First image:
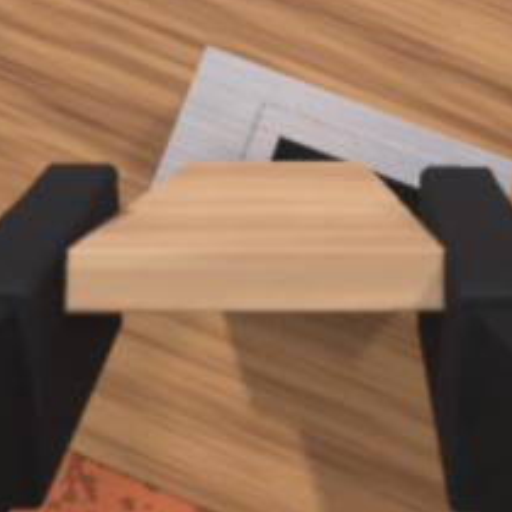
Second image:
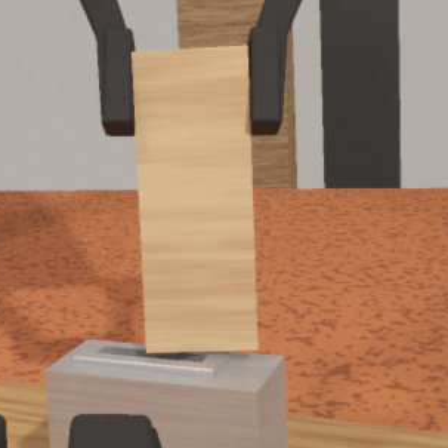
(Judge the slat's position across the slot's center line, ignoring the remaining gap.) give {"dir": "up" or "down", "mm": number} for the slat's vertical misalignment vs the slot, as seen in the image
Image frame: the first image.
{"dir": "up", "mm": 1.7}

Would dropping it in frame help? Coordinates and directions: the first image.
Yes

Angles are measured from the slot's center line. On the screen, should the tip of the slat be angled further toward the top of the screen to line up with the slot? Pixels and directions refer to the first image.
No

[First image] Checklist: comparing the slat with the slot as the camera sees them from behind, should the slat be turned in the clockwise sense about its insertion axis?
Yes

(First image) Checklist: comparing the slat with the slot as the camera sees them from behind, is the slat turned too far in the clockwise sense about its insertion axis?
No

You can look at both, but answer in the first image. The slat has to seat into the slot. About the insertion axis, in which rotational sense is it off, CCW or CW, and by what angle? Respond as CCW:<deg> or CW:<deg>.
CCW:20

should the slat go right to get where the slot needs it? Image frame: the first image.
yes
